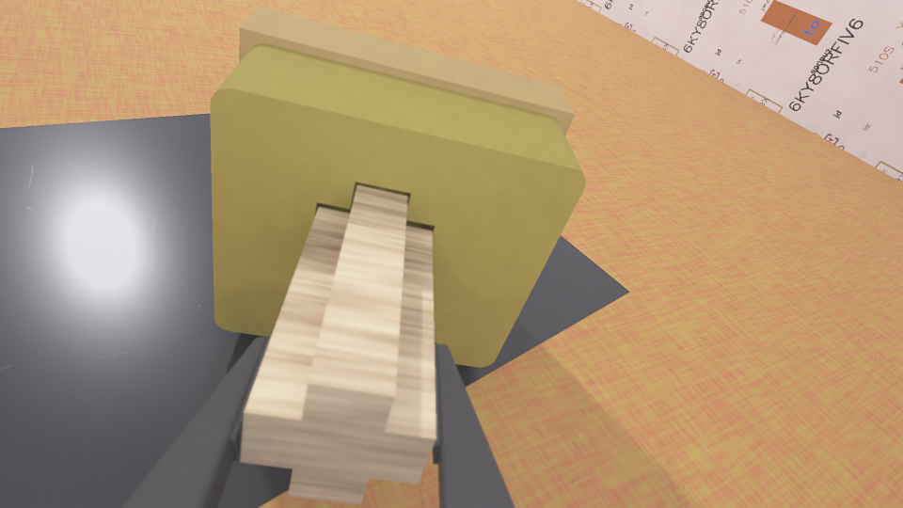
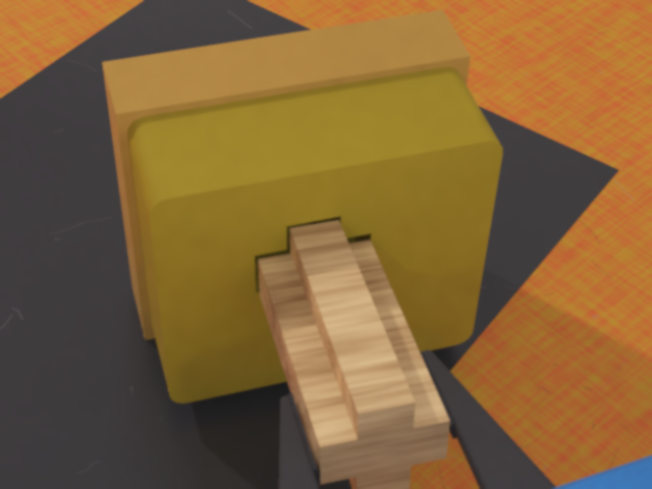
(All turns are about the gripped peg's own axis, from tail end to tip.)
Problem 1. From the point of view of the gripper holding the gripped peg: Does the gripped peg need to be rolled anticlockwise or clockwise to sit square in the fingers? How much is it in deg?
Anticlockwise, 10 degrees
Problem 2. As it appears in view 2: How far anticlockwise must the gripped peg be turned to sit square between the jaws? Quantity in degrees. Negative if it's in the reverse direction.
10
